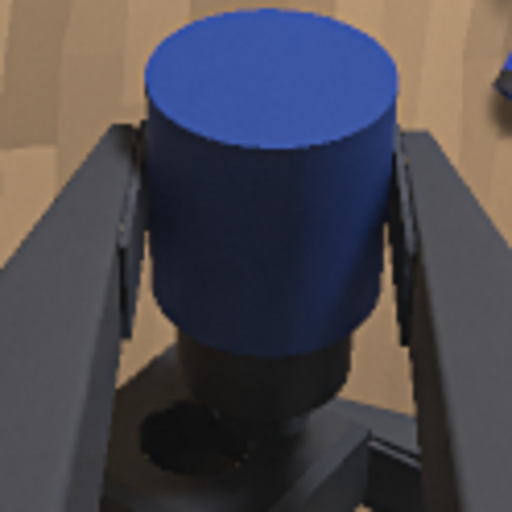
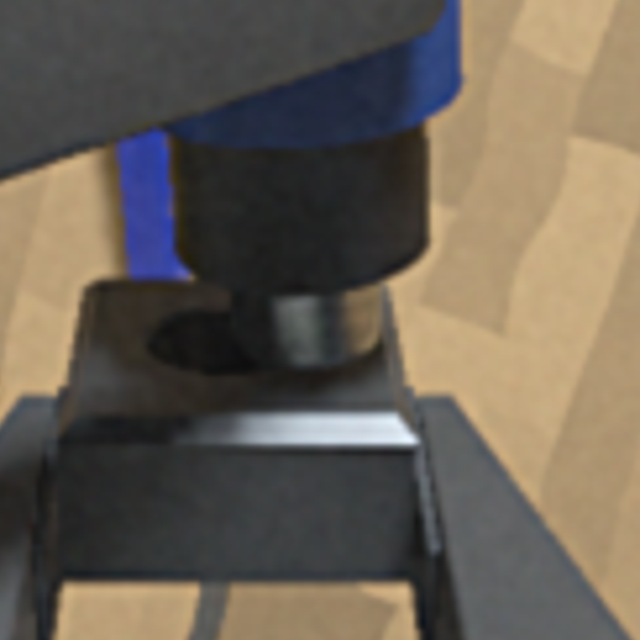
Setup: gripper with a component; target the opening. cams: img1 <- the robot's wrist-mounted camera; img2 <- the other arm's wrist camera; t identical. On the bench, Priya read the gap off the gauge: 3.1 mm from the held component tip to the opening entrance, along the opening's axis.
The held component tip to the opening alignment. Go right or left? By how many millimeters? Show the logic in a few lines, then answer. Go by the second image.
Tip at (307, 335), opening at (226, 338)
Gap along the axis ≈ 3.1 mm
Pushed straight in, it lands at (307, 364)
Its miss has a component of 81.0 px right
Scale that way ≈ 10.25 px/mm
Offset = 81.0 / 10.25 = 7.9 mm
Answer: Left, 7.9 mm

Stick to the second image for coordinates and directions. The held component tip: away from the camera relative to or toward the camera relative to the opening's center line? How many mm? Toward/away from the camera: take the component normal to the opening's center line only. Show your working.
The second image: tip at (307, 335), opening at (226, 338)
The first image: tip at (262, 407), opening at (195, 436)
Let g be the gap along the axis, d the offset away from the second image's camera, and s the offset to the right in the second image
s ≈ 7.9 mm
In the second image it looks 0.3 mm out along the axis: 0.91 g + 0.42 d - 0.01 s = 0.3
In the first image it looks 9.4 mm across the axis (right is positive): -0.8 d + 0.6 s = 9.4
Solving: g = 3.1 mm, d = -5.8 mm
Answer: Toward, 5.8 mm

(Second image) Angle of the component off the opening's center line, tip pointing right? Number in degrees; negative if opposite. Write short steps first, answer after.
Tip at (307, 335)
20 mm back along its center line: (297, 140)
If it were straight, that would be at (310, 137)
The difference has a component of 12.6 px left
At about 10.87 px/mm, that's 12.6 / 10.87 = 1.2 mm
Its rear end leans asin(1.2 / 20) = 3° that way, so its tip points right
Answer: 3

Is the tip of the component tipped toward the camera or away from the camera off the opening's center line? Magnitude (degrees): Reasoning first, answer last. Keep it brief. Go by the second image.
If it were straight, the component would be seen about 65° from end-on
It's seen about 63° from end-on
Its rear end leans 65 - 63 = 2° toward the camera, so its tip points away from the camera
Answer: Away, 2°
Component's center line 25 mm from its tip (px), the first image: (266, 279)
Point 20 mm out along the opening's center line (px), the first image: (195, 330)
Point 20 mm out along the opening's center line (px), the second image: (225, 147)
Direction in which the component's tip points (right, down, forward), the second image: [0.06, 0.97, 0.24]
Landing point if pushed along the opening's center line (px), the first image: (261, 423)

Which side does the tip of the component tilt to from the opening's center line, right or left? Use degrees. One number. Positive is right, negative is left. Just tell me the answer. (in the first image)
0

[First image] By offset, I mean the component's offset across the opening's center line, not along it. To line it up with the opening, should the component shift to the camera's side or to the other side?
the camera's side
